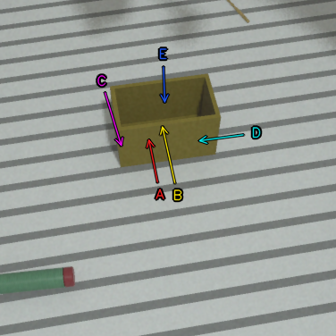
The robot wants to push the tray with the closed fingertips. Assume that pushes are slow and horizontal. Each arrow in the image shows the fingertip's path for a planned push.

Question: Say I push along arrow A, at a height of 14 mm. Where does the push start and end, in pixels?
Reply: From (157, 182) to (149, 140)

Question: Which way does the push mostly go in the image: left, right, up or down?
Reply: up

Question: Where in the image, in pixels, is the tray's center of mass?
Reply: (163, 123)

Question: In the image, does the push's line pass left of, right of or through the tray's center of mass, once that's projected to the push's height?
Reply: Left of it

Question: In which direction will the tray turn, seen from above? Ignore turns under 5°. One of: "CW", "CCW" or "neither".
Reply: CW
